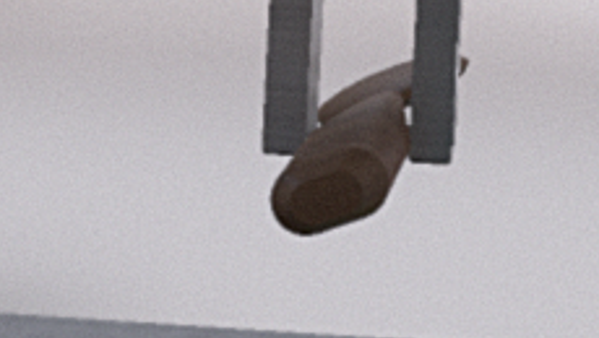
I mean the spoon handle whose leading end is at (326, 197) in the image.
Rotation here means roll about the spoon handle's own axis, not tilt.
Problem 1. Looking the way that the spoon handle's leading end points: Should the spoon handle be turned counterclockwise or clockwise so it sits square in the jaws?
counterclockwise
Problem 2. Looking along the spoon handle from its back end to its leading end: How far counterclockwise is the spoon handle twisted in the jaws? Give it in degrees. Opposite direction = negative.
-23
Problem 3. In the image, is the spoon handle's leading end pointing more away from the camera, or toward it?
toward
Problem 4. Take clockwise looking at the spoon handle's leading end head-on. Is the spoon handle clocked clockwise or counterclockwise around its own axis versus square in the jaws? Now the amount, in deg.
counterclockwise, 23°
